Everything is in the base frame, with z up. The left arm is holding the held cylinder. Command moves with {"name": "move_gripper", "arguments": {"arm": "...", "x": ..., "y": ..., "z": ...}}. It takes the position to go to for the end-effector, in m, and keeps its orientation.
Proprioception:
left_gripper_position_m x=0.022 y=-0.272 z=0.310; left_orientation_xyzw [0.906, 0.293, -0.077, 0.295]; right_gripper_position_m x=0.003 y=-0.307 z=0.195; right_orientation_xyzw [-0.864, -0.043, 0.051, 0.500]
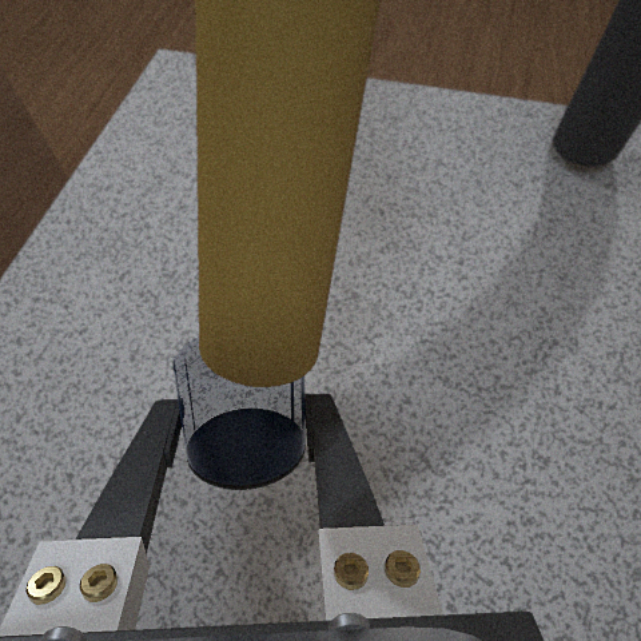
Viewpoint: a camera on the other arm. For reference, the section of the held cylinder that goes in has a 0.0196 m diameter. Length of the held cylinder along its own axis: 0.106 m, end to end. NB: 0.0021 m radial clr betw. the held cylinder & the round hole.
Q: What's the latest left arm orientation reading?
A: [0.906, 0.293, -0.077, 0.295]

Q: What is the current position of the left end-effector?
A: x=0.022 y=-0.272 z=0.310

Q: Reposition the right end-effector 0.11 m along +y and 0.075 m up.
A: {"name": "move_gripper", "arguments": {"arm": "right", "x": 0.003, "y": -0.197, "z": 0.270}}
